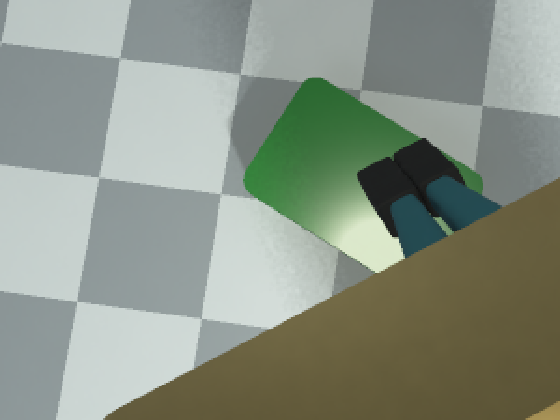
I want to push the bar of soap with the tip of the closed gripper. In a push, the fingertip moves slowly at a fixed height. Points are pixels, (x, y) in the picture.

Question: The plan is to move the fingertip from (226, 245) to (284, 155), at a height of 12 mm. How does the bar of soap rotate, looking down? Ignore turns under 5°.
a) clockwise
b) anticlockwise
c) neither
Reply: a
